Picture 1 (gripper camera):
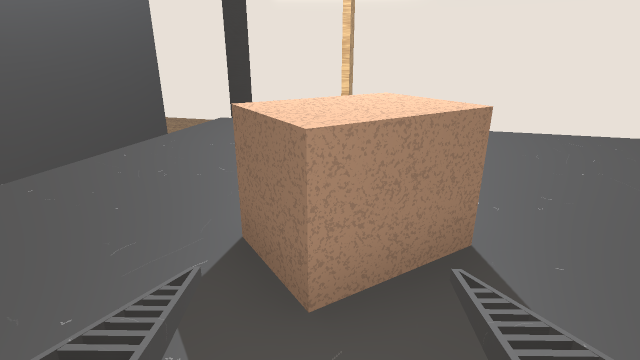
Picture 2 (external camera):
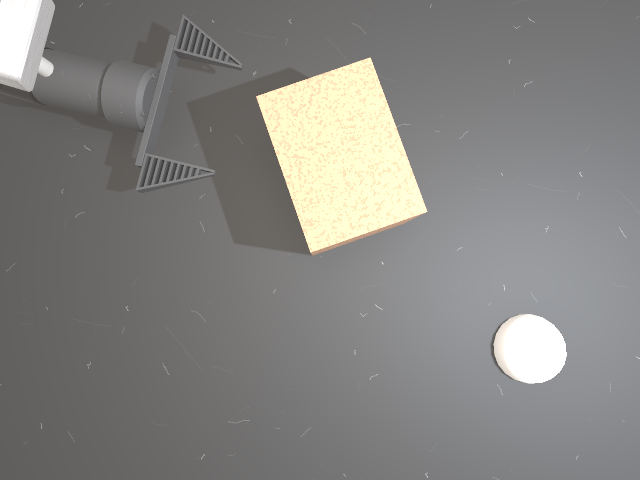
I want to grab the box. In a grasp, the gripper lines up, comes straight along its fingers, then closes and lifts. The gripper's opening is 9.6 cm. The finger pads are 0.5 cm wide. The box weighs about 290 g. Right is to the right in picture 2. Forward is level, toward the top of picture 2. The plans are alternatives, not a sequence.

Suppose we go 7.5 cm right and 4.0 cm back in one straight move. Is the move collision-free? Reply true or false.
false

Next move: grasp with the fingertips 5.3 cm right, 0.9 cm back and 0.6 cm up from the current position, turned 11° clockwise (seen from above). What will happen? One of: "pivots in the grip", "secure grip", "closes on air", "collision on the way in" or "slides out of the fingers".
slides out of the fingers

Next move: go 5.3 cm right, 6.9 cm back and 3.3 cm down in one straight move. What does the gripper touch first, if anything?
The table
